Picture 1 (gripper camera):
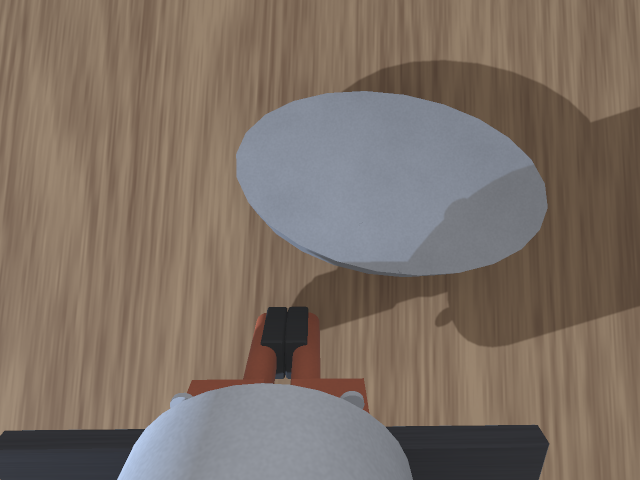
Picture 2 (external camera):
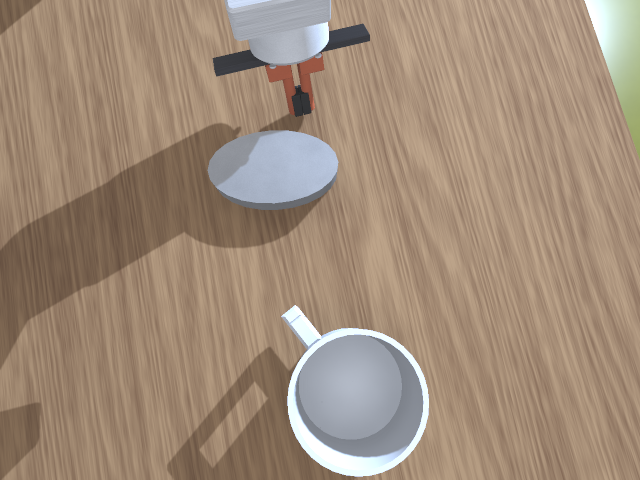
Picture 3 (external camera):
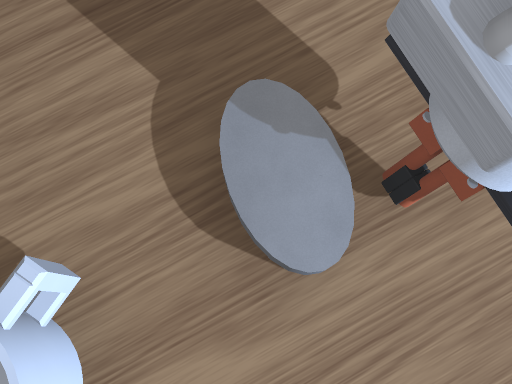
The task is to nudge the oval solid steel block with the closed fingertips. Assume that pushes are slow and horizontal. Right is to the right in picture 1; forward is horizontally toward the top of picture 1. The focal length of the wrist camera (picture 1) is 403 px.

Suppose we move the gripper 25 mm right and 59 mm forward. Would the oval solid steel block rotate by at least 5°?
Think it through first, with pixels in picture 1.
The push goes from [288, 323] to [357, 163].
In picture 1, it goes mostly up.
The center of mass is at [385, 188].
The push's line passes left of the center of mass.
Pushing up, left of the center of mass, turns it clockwise.
Answer: Yes.

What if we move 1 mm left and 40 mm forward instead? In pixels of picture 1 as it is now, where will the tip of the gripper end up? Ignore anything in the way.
[287, 212]
